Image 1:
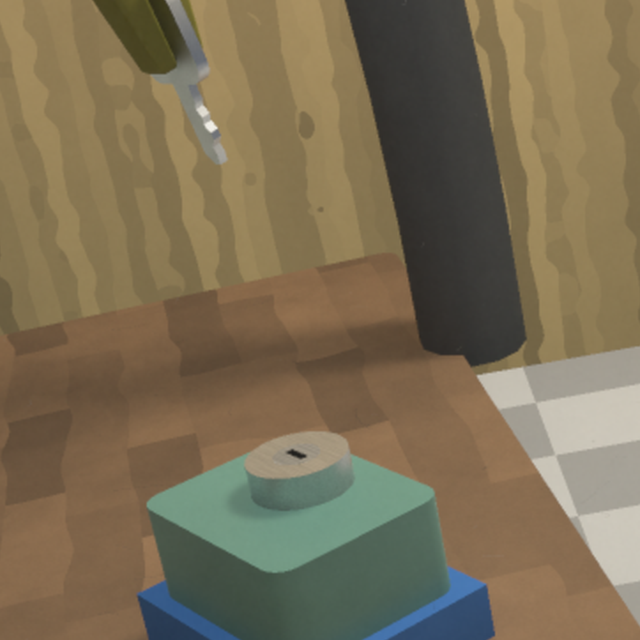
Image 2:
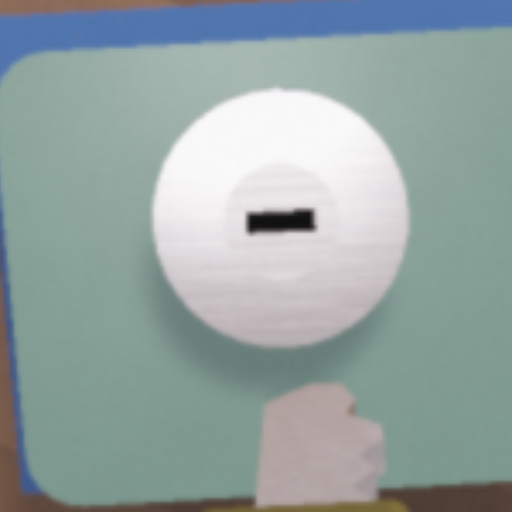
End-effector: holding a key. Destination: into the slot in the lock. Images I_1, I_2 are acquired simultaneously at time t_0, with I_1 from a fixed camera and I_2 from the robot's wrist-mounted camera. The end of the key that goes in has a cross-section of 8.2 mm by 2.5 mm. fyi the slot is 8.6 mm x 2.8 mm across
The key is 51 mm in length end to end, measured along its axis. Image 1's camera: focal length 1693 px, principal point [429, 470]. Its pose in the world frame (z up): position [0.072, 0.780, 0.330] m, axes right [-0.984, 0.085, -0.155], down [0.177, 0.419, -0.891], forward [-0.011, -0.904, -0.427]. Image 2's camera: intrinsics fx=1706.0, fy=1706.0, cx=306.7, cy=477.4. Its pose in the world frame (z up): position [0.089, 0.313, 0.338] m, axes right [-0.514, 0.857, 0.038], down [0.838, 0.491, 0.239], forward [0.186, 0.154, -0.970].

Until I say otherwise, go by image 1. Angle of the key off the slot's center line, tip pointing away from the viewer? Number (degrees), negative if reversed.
+3

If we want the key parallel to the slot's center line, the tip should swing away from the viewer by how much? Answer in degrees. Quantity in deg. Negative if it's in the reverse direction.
-3

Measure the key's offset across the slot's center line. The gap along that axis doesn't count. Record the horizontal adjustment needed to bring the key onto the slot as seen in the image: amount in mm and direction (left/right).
3.4 mm right

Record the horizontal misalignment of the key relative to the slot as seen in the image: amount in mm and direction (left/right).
3.4 mm left

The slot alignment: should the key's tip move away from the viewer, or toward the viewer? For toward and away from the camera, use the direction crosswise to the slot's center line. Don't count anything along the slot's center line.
away

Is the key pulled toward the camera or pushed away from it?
pulled

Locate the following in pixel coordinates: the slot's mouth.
[296, 454]

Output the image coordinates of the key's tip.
[221, 162]

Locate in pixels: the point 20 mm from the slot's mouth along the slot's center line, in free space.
[283, 392]

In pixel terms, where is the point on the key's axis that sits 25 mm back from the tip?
[181, 77]

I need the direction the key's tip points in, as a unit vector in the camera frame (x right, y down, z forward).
[0.36, 0.80, 0.48]

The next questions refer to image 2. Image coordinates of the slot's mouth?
[281, 221]

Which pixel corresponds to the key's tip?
[325, 399]

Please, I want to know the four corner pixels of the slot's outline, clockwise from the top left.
[245, 211], [315, 207], [316, 231], [246, 235]

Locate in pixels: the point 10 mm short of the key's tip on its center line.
[324, 460]

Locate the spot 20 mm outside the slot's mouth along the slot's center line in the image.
[285, 238]

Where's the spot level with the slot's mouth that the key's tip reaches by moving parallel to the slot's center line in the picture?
[289, 257]

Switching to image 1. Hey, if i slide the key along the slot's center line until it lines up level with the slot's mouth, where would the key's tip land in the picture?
[285, 460]
